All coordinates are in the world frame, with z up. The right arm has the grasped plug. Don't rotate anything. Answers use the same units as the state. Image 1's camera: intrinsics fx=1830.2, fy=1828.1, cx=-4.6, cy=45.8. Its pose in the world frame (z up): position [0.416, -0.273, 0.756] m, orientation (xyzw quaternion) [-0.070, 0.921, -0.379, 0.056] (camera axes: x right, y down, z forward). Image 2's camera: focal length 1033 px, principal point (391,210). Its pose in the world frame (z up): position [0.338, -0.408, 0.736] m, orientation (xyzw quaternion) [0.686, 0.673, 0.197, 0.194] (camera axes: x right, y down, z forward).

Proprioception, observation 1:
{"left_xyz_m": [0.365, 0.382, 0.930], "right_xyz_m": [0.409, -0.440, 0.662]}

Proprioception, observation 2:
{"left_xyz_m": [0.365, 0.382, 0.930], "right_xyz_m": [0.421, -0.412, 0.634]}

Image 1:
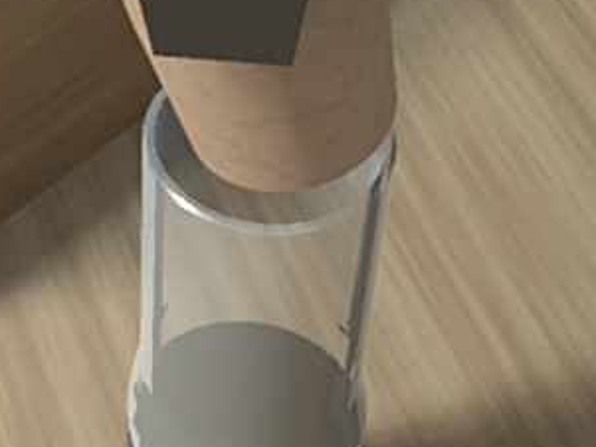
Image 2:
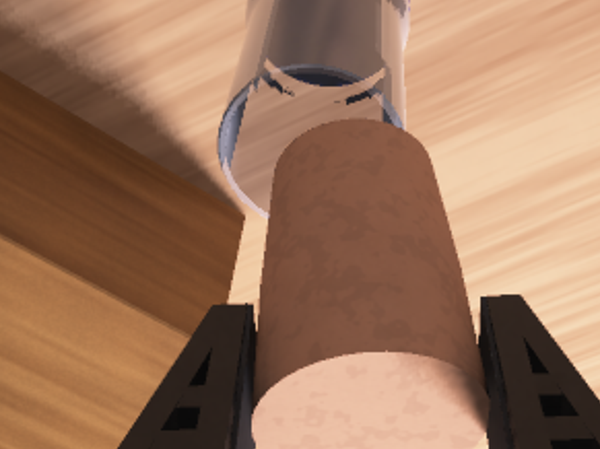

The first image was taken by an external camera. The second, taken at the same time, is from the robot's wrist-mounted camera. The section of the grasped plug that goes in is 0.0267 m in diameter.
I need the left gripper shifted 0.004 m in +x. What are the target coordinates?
[0.369, 0.382, 0.930]
